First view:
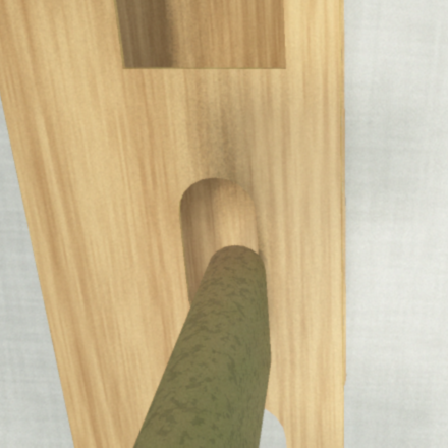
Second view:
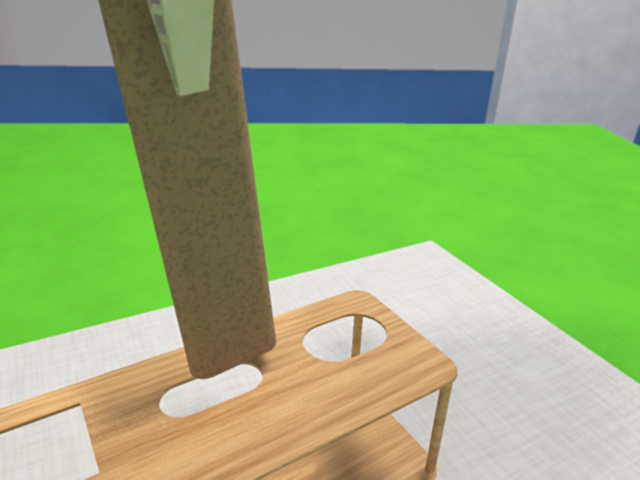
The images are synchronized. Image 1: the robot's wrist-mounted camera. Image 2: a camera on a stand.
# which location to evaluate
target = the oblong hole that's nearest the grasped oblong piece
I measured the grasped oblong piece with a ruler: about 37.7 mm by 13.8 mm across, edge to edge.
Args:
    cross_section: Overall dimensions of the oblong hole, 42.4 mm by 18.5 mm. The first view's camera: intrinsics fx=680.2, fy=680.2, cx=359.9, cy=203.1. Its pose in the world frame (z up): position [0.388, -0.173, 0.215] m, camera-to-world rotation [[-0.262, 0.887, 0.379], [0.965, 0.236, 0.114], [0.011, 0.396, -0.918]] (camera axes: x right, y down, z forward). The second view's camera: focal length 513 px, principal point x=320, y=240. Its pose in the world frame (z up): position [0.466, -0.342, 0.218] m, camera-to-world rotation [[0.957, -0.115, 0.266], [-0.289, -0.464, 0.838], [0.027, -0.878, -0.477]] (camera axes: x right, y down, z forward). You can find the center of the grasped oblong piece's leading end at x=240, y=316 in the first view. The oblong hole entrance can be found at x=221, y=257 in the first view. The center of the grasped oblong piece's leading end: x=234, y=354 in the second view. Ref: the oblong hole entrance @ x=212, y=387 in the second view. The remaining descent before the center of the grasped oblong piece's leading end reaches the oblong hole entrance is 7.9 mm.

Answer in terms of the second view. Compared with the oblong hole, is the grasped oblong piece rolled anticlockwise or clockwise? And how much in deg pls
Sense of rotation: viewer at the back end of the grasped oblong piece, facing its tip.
anticlockwise, 1°

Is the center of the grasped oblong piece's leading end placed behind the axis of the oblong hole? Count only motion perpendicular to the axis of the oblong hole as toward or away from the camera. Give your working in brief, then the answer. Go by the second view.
The second view: tip at x=234, y=354, oblong hole at x=212, y=387
The first view: tip at x=240, y=316, oblong hole at x=221, y=257
Let g be the gap along the axis, d the offset away from the second view's camera, and s the offset to the right in the second view
s ≈ 9.8 mm
In the second view it looks 11.5 mm out along the axis: 0.72 g + 0.69 d - 0.02 s = 11.5
In the first view it looks 9.3 mm across the axis (right is positive): 1.0 d + 0.06 s = 9.3
Solving: g = 7.9 mm, d = 8.7 mm
Final answer: yes

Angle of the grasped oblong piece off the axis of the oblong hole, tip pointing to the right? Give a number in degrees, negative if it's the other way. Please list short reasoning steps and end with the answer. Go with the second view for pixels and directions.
Tip at x=234, y=354
50 mm back along its center line: x=214, y=250
If it were straight, that would be at x=227, y=249
The difference has a component of 12.2 px to the left
At about 2.78 px/mm, that's 12.2 / 2.78 = 4.4 mm
Its back end leans asin(4.4 / 50) = 5° that way, so its tip points to the right
Final answer: 5

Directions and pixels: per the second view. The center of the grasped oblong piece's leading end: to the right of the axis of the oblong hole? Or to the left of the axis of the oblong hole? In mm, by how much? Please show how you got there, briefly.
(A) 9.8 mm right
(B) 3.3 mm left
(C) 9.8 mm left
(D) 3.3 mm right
Tip at x=234, y=354, oblong hole at x=212, y=387
Gap along the axis ≈ 7.9 mm
Pushed straight in, it lands at x=235, y=369
Its miss has a component of 24.3 px to the right
Scale that way ≈ 2.49 px/mm
Offset = 24.3 / 2.49 = 9.8 mm
Final answer: A

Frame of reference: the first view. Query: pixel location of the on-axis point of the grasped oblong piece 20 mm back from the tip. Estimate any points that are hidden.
x=229, y=361

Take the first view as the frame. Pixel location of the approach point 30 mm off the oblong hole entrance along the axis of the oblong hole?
x=195, y=325

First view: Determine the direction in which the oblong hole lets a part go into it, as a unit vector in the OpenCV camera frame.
[-0.01, -0.40, 0.92]

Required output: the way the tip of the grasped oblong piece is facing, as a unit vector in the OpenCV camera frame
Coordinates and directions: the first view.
[-0.05, -0.32, 0.95]

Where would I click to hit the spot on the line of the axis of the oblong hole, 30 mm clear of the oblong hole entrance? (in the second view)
x=206, y=328

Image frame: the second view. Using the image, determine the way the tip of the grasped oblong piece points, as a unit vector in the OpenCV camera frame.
[0.06, 0.87, 0.49]

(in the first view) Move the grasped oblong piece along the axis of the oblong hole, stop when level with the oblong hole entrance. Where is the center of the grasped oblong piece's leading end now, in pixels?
x=244, y=300

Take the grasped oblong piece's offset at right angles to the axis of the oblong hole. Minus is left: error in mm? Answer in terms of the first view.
8.8 mm

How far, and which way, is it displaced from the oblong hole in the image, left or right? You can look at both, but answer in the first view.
8.8 mm right
